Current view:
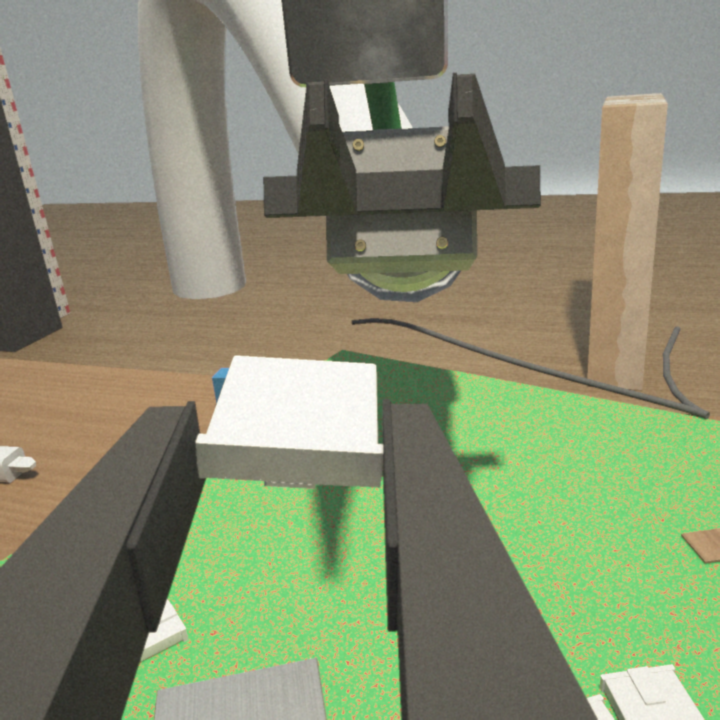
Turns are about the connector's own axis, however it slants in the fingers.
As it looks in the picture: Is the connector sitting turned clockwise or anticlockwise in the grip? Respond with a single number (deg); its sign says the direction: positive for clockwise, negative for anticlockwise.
+4.6

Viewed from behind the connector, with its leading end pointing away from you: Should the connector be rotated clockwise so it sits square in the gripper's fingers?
No
